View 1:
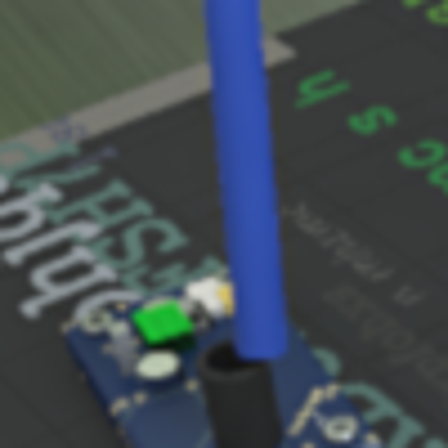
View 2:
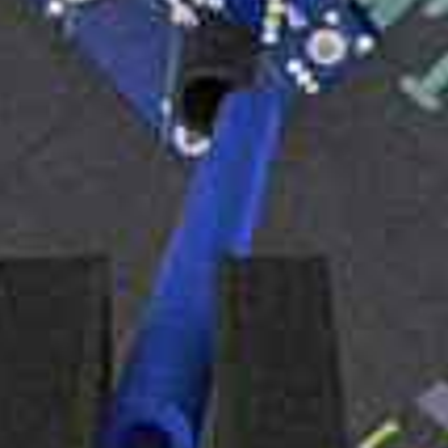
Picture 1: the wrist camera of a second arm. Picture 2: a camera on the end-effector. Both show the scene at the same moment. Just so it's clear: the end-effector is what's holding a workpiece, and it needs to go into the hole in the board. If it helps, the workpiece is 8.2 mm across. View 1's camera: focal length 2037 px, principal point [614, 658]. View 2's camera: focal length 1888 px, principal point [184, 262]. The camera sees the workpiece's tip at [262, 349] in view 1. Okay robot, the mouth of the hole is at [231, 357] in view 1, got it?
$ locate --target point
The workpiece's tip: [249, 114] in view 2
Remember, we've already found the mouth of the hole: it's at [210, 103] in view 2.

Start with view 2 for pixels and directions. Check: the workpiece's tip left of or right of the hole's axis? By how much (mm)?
5.7 mm right
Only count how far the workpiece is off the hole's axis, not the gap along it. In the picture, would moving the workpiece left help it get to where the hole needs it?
Yes
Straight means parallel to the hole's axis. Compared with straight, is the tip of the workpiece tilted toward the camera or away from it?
The tip is tilted 13° away from the camera.
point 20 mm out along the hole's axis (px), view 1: [209, 253]
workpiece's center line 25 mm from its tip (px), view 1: [248, 201]
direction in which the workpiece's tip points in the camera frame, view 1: [-0.01, 0.85, 0.52]
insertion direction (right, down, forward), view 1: [0.05, 0.71, 0.70]
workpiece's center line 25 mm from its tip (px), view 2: [234, 161]
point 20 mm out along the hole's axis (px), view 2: [194, 172]
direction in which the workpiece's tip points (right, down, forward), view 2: [0.11, -0.31, 0.94]
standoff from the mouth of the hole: 2.3 mm
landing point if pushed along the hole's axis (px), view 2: [250, 107]
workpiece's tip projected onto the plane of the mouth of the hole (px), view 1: [264, 360]
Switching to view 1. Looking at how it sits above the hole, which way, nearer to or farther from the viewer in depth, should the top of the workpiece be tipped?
Toward the viewer
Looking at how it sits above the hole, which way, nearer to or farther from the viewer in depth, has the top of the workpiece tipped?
Away from the viewer
